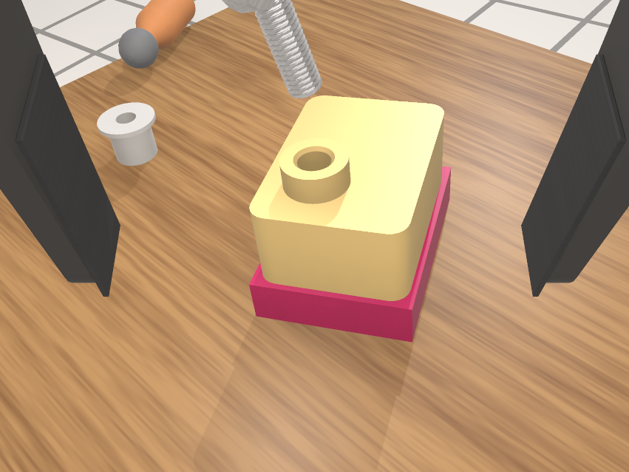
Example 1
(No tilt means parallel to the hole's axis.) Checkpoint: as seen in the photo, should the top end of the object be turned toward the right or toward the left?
right
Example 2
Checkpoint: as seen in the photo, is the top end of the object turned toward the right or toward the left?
left
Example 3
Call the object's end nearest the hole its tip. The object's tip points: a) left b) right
b
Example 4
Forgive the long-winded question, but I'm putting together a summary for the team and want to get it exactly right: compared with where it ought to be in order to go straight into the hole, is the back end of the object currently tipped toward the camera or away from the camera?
Toward
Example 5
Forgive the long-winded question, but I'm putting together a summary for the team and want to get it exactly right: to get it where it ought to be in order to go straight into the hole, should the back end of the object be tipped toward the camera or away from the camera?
Away
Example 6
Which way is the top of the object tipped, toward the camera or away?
toward
